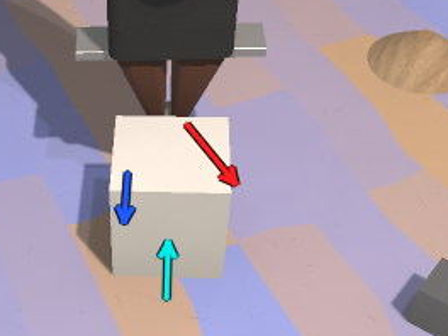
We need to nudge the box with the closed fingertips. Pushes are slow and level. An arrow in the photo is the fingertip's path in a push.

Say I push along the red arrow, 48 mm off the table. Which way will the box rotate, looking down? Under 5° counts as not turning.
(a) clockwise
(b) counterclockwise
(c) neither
a
